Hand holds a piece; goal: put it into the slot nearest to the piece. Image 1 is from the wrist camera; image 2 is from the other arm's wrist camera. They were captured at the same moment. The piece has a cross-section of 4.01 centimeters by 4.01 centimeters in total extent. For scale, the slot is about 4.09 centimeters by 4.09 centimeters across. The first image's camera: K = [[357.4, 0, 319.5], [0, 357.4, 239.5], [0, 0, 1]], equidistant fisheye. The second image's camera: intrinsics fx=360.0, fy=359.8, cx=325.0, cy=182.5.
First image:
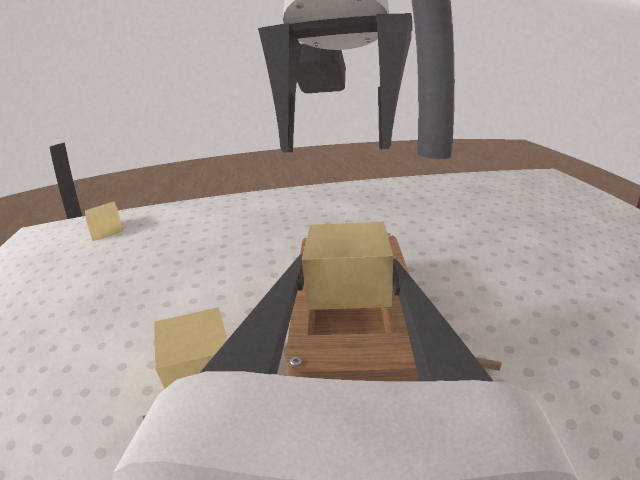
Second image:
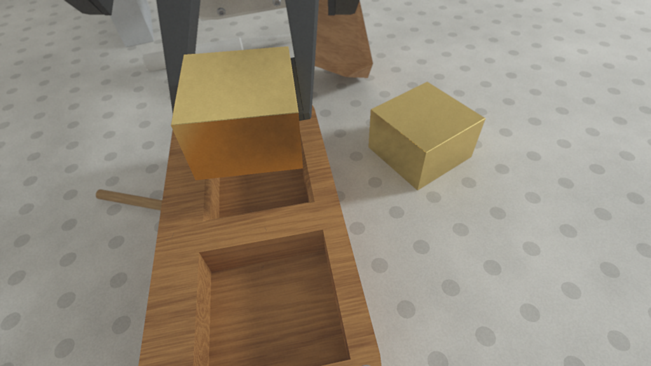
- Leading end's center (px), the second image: [249, 137]
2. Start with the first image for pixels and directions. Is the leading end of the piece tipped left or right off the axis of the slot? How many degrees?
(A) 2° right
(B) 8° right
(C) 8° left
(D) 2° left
A
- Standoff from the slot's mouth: 16.6 mm
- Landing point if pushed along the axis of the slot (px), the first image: [349, 311]
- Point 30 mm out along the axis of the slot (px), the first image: [350, 260]
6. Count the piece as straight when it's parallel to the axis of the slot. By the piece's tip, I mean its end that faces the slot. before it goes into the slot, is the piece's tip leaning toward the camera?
yes
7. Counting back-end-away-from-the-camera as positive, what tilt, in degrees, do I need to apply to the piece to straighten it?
-2 degrees
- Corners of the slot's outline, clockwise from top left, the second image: [210, 147], [296, 133], [309, 199], [208, 216]
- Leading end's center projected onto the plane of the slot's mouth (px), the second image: [257, 165]
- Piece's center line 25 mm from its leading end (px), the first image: [347, 243]
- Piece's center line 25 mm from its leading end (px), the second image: [237, 87]
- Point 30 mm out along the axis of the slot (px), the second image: [240, 117]
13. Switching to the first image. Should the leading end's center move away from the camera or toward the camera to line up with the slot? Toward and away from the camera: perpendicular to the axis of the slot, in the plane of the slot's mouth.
Away
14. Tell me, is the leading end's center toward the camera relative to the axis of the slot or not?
Yes
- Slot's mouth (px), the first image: [350, 307]
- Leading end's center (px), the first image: [349, 286]
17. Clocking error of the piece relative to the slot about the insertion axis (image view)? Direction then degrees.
CW 2 deg
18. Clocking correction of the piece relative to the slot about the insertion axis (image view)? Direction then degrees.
CCW 2 deg
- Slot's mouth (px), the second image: [256, 171]
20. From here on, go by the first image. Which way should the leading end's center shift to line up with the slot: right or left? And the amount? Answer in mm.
Right, 0.5 mm
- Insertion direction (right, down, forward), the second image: [0.05, 0.65, 0.76]
